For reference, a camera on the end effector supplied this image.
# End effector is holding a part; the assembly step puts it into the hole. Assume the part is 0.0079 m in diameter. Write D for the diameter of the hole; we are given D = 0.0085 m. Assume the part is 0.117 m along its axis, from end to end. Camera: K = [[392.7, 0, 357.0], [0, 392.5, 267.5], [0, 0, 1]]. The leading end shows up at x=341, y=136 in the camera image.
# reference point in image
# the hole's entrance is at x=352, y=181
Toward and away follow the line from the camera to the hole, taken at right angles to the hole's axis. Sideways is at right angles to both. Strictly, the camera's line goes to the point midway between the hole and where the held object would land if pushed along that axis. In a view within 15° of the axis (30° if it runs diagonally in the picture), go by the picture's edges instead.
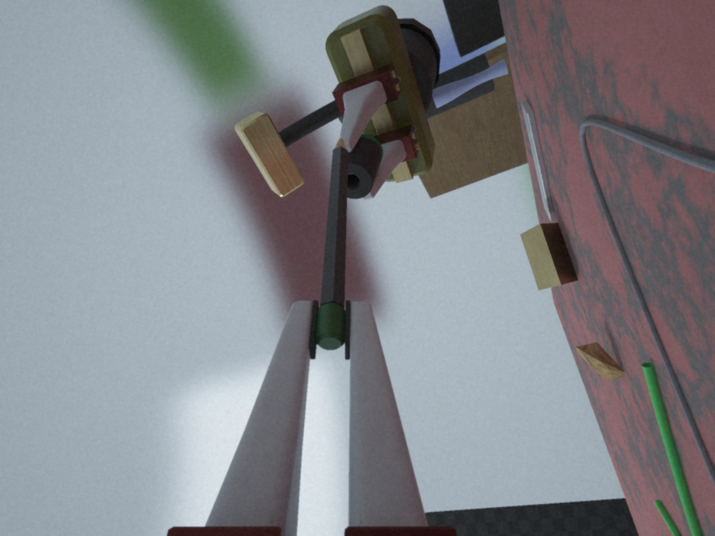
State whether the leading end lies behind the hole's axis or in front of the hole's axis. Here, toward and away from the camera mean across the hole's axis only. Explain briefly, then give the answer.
Leading end at x=341, y=136, hole at x=352, y=181
Gap along the axis ≈ 4.4 mm
Pushed straight in, it lands at x=343, y=132
Its miss has a component of 40.0 px toward the viewer
Scale that way ≈ 1.72 px/mm
Offset = 40.0 / 1.72 = 23.3 mm
Final answer: in front
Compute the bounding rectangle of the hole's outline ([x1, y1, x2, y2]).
[344, 174, 359, 188]
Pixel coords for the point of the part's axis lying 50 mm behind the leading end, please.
x=337, y=197
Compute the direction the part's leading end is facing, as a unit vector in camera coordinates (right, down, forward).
[0.00, -0.71, 0.71]
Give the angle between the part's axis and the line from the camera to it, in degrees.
27 degrees
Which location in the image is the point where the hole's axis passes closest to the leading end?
x=350, y=186
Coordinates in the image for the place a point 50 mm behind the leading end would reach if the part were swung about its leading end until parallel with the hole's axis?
x=309, y=194
